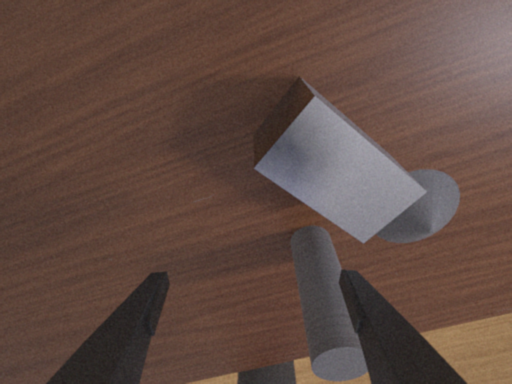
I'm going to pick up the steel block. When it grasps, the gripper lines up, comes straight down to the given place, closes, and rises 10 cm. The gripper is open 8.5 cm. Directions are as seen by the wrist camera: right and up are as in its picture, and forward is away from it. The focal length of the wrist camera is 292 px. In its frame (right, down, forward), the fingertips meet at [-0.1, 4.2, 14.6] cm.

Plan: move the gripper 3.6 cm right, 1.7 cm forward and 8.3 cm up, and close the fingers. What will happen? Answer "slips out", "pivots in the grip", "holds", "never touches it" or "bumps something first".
slips out

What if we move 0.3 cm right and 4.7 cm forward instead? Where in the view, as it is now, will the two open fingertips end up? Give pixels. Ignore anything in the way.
[194, 256] and [323, 255]

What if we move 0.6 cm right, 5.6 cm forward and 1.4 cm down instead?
[201, 274] and [325, 272]

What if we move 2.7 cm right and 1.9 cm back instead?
[217, 290] and [413, 288]
